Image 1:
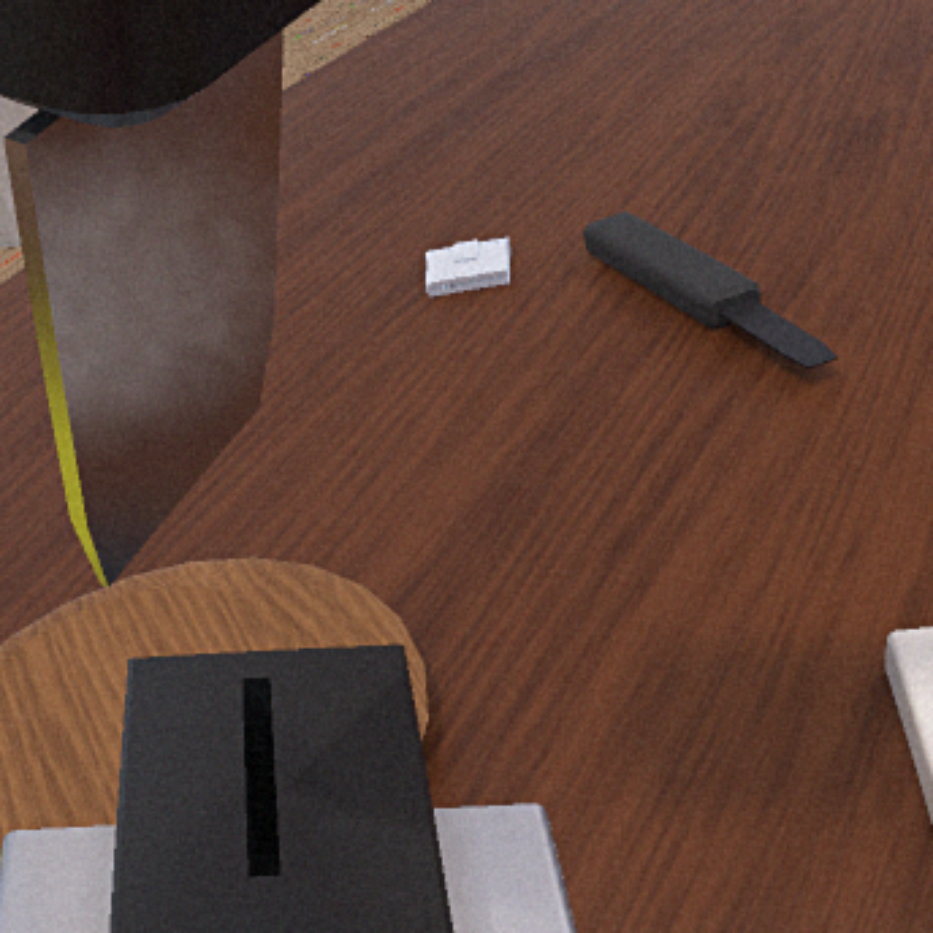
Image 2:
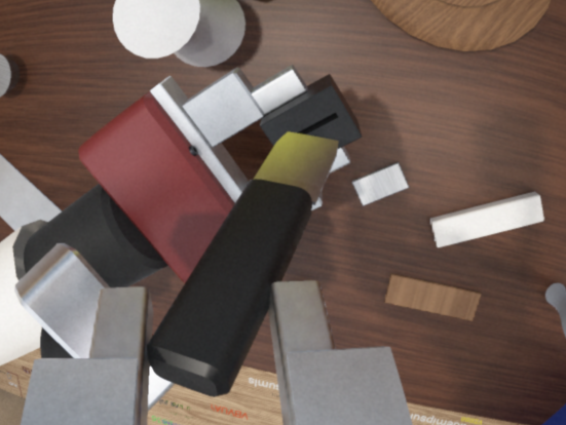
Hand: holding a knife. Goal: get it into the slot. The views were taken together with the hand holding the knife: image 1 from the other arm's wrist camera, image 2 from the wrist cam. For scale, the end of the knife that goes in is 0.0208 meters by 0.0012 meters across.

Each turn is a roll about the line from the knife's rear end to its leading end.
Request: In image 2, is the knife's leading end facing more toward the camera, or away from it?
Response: Away

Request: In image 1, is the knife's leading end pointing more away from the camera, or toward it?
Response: Away

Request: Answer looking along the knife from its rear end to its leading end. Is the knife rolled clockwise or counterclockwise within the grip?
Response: Counterclockwise
